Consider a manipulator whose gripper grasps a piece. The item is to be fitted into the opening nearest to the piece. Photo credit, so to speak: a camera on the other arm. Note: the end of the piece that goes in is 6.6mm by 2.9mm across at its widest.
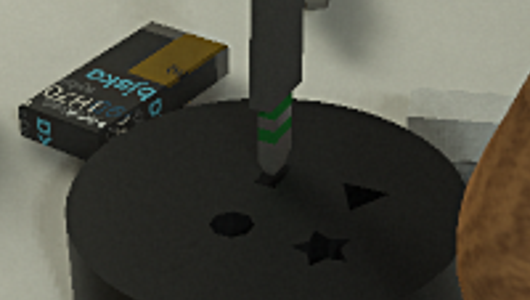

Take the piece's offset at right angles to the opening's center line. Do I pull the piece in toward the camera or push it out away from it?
Pull it in toward the camera, 1.3 mm.
